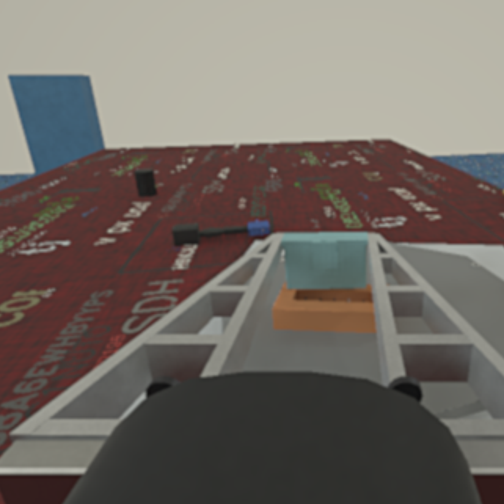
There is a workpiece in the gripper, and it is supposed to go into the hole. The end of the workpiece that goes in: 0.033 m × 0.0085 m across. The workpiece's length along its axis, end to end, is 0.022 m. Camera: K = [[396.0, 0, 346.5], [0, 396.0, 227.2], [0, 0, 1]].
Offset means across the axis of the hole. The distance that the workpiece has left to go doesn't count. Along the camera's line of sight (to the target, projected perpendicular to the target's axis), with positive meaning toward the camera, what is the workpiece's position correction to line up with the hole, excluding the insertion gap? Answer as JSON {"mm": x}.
{"mm": 5.2}

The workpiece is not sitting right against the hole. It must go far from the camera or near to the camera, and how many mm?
Near to the camera, by 5.2 mm.

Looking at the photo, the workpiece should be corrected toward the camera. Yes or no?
Yes

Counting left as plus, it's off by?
2.8 mm

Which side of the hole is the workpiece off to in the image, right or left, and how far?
Left, 2.8 mm

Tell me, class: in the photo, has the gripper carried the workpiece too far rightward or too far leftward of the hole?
It has carried it too far leftward.

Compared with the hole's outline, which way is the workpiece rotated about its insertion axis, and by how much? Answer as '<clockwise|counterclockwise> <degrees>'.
counterclockwise 3

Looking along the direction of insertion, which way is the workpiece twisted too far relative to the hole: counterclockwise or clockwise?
counterclockwise

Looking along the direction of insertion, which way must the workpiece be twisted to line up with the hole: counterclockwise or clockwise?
clockwise
